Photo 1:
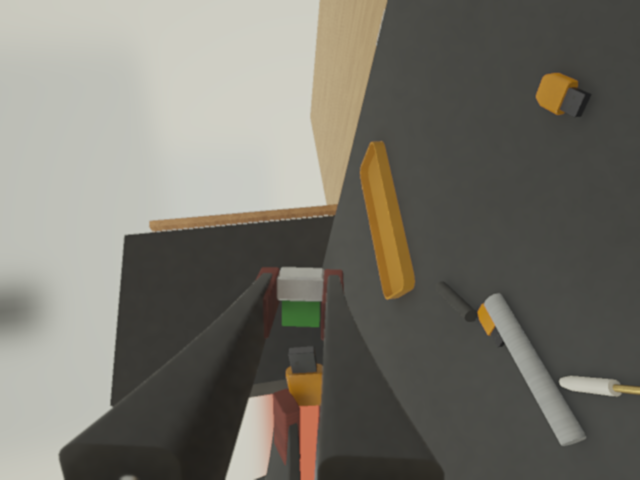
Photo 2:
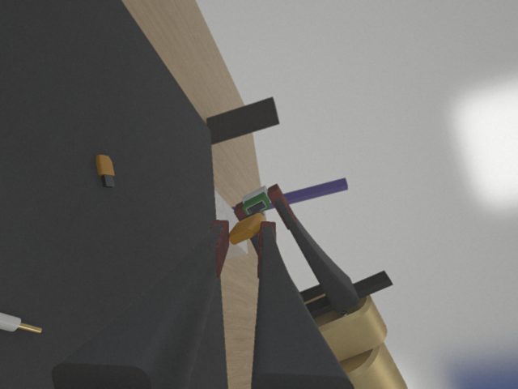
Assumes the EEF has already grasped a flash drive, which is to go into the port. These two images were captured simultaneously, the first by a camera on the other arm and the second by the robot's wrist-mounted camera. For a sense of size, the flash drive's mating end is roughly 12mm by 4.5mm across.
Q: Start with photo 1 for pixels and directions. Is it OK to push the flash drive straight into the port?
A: Not yet. Tilt the flash drive's back end 8 deg to the left and 5 deg nearer to the camera, pivoting on its tip. Move the flash drive 0.6 mm nearer to the camera. Then guide it straight in.

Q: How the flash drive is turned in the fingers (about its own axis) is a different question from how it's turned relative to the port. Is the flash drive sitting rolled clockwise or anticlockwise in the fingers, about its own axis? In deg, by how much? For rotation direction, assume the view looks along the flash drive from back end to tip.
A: Anticlockwise, 30 deg

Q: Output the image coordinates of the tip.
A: (301,350)

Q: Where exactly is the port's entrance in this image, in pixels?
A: (301,321)

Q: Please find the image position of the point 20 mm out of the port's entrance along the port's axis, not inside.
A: (301,358)

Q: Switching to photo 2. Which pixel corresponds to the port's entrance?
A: (256,208)

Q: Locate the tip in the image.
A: (254,215)

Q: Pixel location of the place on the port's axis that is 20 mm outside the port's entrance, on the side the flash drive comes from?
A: (254,219)

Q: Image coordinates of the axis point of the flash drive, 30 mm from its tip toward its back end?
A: (242,234)

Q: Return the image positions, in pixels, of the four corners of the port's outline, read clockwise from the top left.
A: (246,209), (262,200), (266,207), (250,215)

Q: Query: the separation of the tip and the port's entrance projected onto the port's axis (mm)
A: 15.6 mm

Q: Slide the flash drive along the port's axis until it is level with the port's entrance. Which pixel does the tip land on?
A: (255,207)

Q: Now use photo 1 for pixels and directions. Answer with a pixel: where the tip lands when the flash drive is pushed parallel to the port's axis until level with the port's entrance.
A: (301,320)

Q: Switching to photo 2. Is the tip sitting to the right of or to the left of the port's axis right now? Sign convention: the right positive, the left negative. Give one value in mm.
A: -0.2
